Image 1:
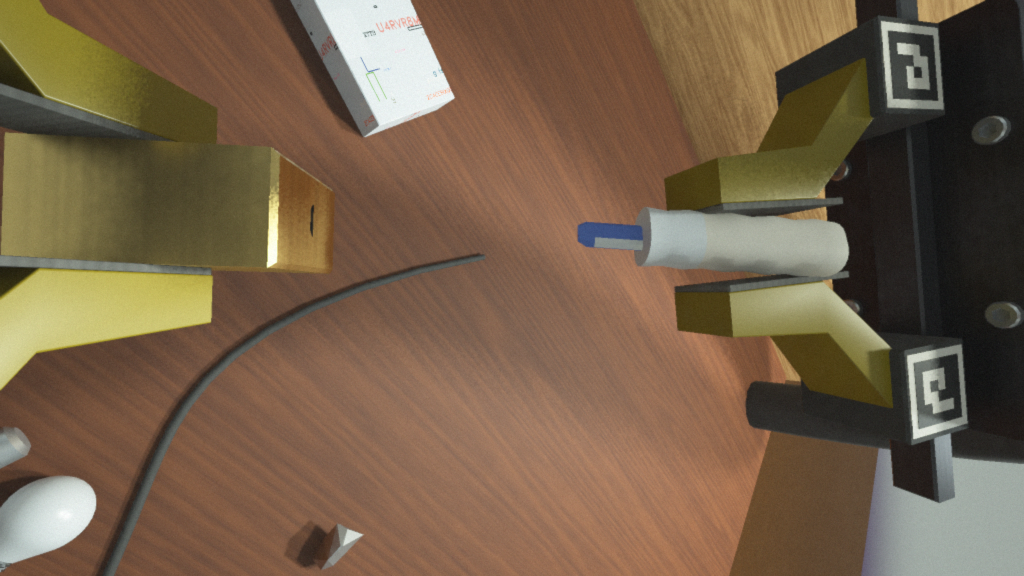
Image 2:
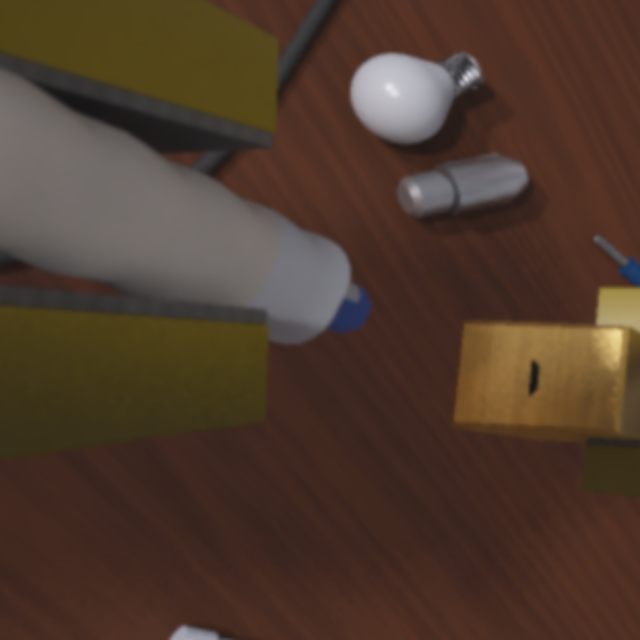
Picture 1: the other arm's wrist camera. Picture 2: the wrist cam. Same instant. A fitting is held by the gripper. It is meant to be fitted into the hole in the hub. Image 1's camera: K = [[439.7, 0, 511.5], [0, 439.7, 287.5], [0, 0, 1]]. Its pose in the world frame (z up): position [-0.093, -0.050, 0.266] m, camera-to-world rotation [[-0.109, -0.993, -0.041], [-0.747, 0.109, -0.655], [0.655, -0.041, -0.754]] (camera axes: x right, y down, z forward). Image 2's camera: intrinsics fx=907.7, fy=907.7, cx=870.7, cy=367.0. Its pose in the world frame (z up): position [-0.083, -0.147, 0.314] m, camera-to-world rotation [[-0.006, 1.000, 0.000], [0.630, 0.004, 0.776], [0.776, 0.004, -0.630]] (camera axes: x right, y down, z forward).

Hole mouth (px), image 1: (311, 220)
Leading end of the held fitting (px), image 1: (577, 232)
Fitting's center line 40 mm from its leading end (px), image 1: (804, 248)
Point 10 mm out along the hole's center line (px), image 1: (373, 222)
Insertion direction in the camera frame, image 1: [-1.00, -0.03, -0.09]
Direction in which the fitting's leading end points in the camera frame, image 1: [-1.00, -0.06, -0.04]
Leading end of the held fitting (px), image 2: (364, 316)
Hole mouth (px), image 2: (534, 377)
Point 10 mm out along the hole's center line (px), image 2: (504, 368)
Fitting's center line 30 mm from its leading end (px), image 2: (120, 215)
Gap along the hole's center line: 45 mm
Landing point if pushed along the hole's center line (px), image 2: (544, 374)
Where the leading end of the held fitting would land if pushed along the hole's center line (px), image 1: (308, 221)

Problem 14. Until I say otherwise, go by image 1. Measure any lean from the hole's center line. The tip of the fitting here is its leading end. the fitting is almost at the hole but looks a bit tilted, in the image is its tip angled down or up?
its tip is angled up.

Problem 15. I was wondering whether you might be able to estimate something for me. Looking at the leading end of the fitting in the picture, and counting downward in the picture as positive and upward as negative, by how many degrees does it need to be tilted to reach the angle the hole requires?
+2°

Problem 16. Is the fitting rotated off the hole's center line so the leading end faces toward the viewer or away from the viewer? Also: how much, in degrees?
Away, 3°

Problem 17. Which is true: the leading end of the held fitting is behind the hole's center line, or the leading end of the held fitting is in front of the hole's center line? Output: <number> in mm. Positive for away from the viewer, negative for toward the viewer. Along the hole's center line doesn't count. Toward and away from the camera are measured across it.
-2

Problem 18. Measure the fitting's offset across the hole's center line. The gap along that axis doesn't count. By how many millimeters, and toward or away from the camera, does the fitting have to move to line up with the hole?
2 mm away from the camera.

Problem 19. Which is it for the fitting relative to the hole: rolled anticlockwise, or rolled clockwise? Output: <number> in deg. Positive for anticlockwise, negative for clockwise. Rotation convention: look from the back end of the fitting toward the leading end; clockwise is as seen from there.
-20

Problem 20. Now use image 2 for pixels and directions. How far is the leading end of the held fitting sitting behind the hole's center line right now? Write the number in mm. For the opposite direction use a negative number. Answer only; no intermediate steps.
-1

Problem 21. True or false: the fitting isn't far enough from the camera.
True
